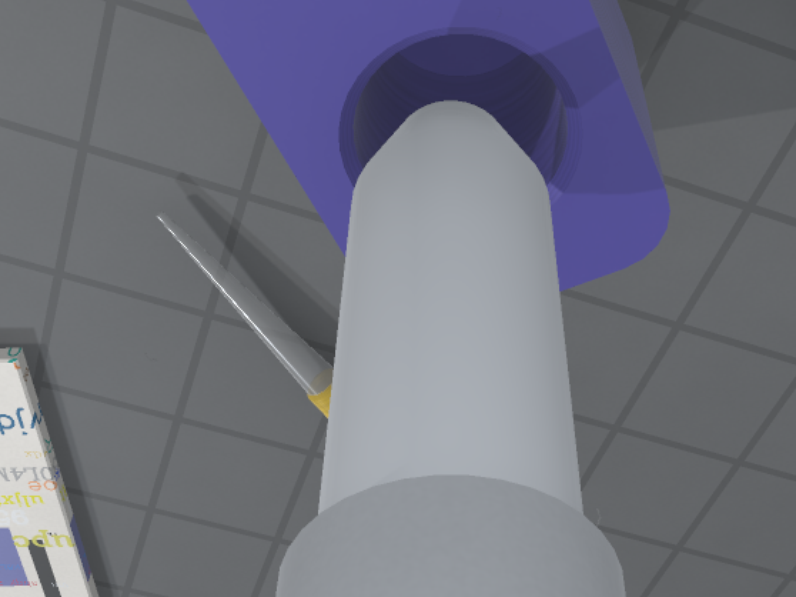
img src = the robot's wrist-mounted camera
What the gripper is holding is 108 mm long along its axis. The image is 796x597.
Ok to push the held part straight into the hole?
Yes. It's lined up and straight, so push it straight in.
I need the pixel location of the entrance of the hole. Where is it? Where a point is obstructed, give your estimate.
(460, 141)
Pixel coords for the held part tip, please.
(450, 152)
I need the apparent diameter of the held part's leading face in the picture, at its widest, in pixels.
114 px
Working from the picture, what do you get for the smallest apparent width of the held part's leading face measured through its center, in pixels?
100 px
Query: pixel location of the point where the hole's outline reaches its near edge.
(461, 40)
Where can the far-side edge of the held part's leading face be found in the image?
(450, 201)
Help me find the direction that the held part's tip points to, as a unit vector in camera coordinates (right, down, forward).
[0.00, -0.66, 0.75]
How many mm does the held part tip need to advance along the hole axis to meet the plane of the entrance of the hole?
1.8 mm
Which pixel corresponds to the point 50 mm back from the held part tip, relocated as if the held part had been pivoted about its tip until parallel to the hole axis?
(448, 375)
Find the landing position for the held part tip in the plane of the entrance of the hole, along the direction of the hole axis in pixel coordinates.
(450, 146)
